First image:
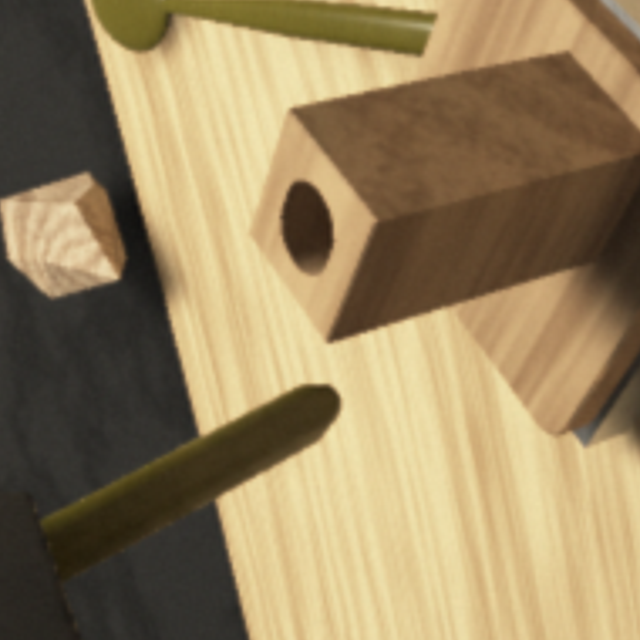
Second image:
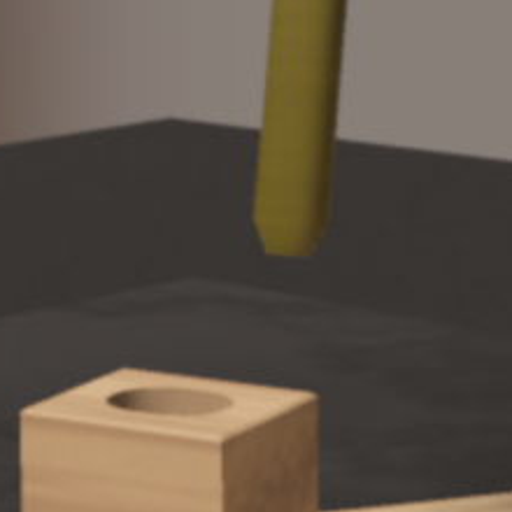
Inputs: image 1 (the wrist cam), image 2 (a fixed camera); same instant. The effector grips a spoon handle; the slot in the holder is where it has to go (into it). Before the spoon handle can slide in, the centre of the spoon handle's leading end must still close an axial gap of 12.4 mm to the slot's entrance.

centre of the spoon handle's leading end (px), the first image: [330, 401]
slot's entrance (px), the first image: [306, 228]
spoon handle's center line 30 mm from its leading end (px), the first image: [145, 501]
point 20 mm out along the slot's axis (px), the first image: [184, 261]
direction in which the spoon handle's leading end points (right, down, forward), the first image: [0.83, -0.43, 0.36]
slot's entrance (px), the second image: [169, 401]
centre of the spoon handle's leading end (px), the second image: [288, 254]
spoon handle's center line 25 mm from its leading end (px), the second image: [305, 46]
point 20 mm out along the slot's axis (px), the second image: [167, 228]
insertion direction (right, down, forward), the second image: [0.04, 0.98, 0.17]
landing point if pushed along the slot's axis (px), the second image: [288, 355]
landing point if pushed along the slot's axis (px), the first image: [406, 376]

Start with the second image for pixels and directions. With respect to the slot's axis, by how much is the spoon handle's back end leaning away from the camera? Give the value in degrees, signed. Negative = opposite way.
+7

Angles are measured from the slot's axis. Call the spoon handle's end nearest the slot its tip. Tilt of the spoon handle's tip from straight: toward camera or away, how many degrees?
Toward, 7°

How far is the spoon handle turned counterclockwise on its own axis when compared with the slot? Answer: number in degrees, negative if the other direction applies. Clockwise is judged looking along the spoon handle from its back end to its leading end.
+1

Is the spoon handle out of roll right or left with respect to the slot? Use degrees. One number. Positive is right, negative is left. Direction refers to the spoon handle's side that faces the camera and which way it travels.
+1

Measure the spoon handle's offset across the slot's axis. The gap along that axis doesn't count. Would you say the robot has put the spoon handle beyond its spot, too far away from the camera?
Yes

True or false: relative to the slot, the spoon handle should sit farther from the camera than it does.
False

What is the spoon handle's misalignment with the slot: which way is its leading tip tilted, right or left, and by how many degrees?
Left, 5 degrees

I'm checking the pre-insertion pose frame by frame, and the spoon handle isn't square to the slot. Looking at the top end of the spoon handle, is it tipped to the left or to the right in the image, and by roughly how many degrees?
To the right, about 5°

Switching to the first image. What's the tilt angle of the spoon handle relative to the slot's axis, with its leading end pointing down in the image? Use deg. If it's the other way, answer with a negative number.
-8

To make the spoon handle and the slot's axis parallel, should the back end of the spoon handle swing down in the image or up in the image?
up
